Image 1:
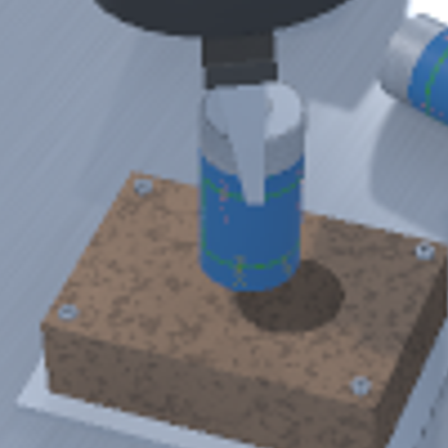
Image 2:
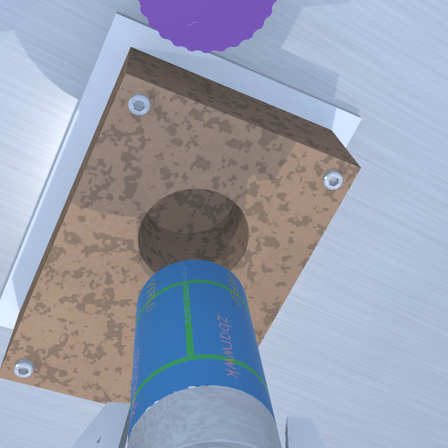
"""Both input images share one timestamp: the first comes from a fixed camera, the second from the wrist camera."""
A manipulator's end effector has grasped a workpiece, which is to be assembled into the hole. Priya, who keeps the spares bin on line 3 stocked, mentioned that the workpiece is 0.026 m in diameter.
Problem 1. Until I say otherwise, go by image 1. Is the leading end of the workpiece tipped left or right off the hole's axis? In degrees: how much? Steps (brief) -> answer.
Leading end at (248, 257)
10 mm back along its center line: (249, 229)
If it were straight, that would be at (247, 229)
The difference has a component of 1.8 px right
At about 3.94 px/mm, that's 1.8 / 3.94 = 0.5 mm
Its back end leans asin(0.5 / 10) = 3° that way, so its leading end points left
So: 3 deg left

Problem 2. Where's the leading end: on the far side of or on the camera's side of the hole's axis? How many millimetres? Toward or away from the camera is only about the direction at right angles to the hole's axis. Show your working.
Image 1: leading end at (248, 257), hole at (290, 295)
Image 2: leading end at (192, 306), hole at (194, 238)
Let g be the gap along the axis, d the offset away from image 1's camera, and s the offset to the right in image 1
s ≈ -10.4 mm
In image 1 it looks 10.0 mm out along the axis: 0.71 g + 0.7 d + 0.01 s = 10.0
In image 2 it looks -2.3 mm across the axis (right is positive): -0.99 d + 0.14 s = -2.3
Solving: g = 13.4 mm, d = 0.9 mm
So: 0.9 mm to the far side

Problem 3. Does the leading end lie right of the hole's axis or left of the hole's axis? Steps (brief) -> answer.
Leading end at (248, 257), hole at (290, 295)
Gap along the axis ≈ 13.3 mm
Pushed straight in, it lands at (250, 294)
Its miss has a component of 40.2 px left
Scale that way ≈ 3.85 px/mm
Offset = 40.2 / 3.85 = 10.4 mm
So: left
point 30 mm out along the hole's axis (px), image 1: (288, 210)
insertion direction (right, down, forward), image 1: [0.07, 0.67, 0.74]
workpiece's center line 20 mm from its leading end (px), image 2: (197, 367)
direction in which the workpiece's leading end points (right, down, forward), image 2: [-0.11, -0.30, 0.95]
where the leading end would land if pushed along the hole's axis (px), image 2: (189, 273)
